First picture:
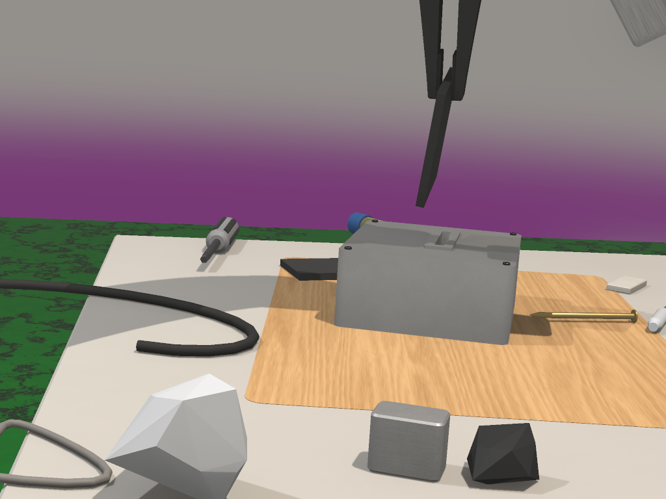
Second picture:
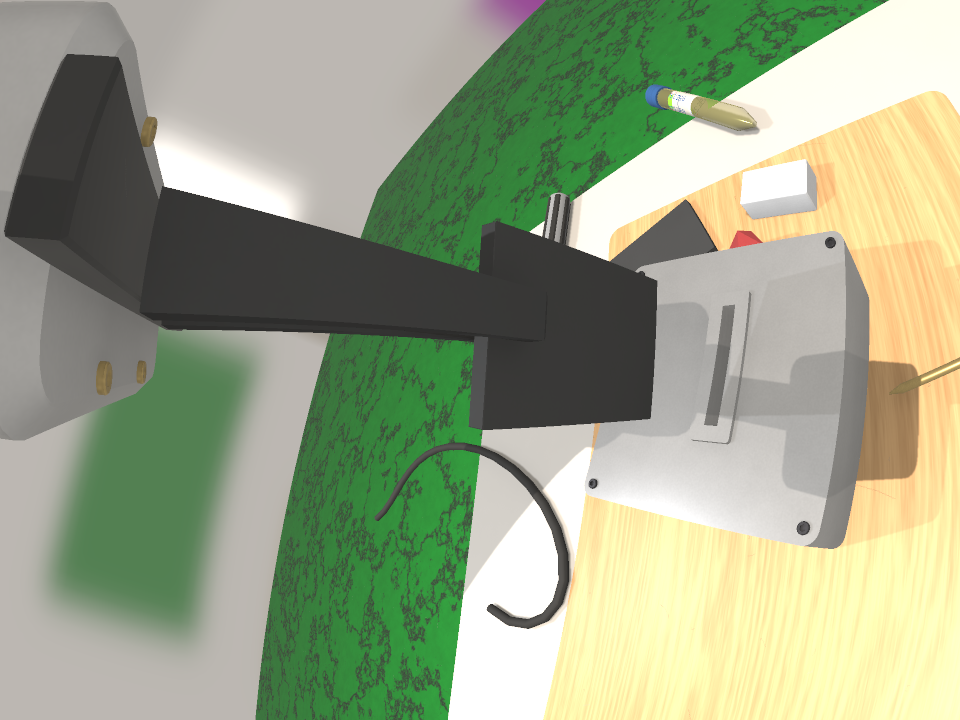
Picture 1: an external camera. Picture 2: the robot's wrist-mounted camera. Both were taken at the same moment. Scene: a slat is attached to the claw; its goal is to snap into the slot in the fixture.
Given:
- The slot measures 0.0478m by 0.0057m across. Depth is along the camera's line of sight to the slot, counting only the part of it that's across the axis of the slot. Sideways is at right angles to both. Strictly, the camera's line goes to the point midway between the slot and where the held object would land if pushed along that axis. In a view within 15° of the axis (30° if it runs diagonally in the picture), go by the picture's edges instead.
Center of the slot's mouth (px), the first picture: (443, 238)
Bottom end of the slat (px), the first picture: (426, 191)
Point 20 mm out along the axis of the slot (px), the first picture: (445, 207)
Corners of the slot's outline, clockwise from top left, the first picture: (442, 231), (451, 232), (443, 245), (434, 244)
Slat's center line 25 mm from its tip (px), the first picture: (433, 155)
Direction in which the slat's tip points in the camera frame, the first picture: [-0.13, 0.86, 0.50]
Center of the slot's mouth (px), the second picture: (721, 363)
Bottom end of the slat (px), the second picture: (649, 349)
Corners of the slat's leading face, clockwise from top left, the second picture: (644, 281), (657, 280), (650, 419), (638, 417)
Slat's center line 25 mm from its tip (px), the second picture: (608, 342)
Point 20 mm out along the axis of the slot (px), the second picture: (695, 343)
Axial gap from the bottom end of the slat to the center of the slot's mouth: 30 mm
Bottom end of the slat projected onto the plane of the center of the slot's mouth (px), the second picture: (691, 377)
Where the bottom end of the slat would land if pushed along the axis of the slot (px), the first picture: (422, 237)
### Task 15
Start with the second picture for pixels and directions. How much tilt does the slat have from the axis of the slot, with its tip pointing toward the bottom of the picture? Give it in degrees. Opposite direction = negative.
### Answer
-11
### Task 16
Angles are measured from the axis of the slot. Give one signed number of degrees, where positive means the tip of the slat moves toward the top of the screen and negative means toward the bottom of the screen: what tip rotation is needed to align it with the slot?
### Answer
-11
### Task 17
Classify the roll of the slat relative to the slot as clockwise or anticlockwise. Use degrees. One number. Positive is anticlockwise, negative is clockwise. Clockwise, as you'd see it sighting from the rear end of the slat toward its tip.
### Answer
-1
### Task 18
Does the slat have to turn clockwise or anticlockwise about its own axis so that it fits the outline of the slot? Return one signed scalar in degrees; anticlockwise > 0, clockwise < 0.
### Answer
1
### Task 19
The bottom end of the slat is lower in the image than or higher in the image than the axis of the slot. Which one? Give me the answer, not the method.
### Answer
Lower
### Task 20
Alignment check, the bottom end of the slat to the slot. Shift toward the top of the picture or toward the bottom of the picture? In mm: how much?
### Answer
11 mm up
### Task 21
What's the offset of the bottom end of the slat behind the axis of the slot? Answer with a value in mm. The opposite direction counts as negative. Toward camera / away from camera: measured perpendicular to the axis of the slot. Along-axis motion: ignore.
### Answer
8
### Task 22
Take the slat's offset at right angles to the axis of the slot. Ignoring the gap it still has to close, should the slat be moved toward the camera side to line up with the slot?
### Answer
Yes
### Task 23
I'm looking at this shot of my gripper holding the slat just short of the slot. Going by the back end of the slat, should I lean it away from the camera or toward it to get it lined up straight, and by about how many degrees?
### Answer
Away from the camera, 15°
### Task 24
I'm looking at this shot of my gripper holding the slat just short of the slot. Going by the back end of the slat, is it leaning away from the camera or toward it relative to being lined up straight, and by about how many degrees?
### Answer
Toward the camera, 15°
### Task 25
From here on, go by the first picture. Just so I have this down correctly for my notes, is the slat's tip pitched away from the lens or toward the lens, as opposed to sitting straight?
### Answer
Away
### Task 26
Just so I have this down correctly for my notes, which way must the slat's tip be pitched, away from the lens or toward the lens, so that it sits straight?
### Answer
Toward
